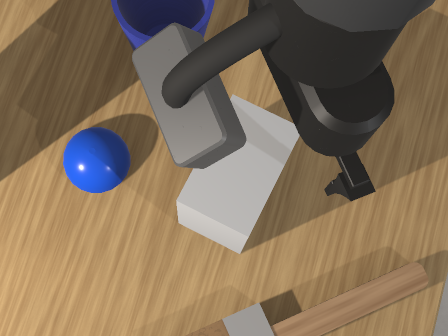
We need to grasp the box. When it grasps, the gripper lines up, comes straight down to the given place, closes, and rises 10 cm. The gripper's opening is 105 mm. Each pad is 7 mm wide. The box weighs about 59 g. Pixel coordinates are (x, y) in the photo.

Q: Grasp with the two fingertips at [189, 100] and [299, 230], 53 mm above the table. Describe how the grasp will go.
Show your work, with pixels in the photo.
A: Way in: clear.
The fingers overlap it by 17 mm from their tips.
Width at the pads: 53 mm
Once gripped, the pads press on it about 25° from head-on.
Weight: about 59 g
Center of mass: [236, 179], 6 mm horizontally from the middle of where it's gripped
The pads can hold that.
Answer: It's held firmly, and lifts cleanly.
